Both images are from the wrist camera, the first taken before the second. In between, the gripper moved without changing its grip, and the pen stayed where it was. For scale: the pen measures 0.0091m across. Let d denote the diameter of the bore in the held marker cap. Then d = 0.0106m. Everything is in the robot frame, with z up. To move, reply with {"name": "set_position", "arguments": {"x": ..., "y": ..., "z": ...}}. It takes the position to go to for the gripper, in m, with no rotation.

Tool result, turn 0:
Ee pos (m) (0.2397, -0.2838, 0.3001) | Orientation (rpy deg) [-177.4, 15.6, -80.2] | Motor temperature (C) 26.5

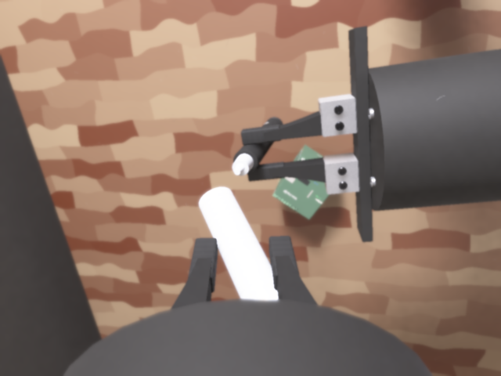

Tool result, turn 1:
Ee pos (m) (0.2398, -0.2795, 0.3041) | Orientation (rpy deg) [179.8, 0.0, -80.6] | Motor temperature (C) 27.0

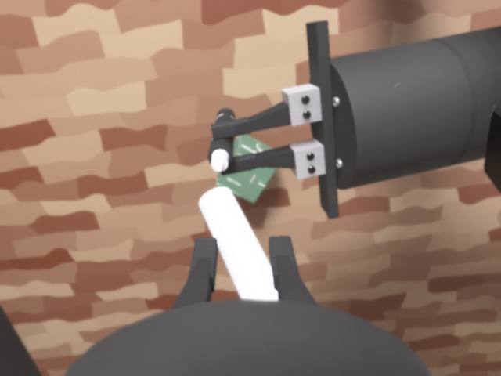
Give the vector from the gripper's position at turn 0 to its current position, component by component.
(0.0001, 0.0043, 0.0040)
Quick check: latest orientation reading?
[179.8, 0.0, -80.6]
